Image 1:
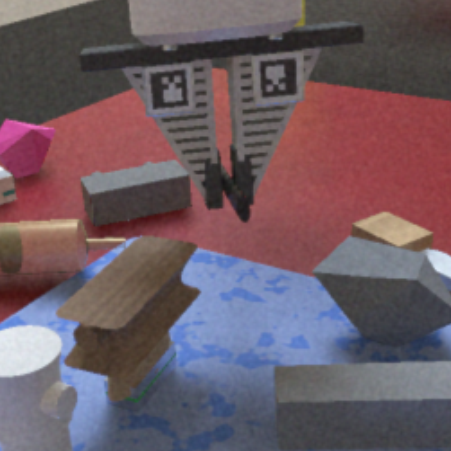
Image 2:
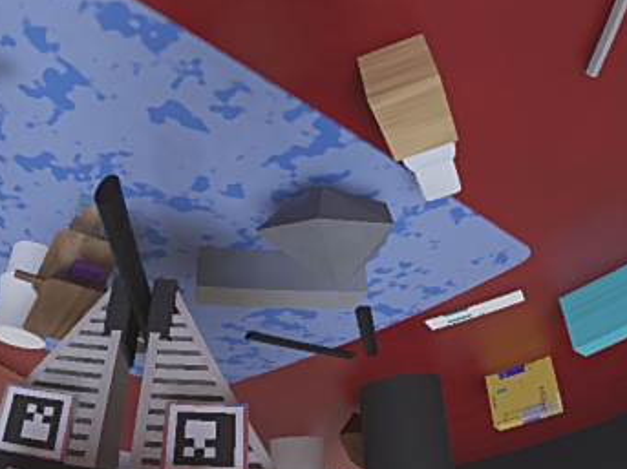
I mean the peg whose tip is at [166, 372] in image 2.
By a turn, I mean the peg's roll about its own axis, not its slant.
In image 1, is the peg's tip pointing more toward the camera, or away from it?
toward

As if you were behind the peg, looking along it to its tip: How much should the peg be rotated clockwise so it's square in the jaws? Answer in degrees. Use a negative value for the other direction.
-7
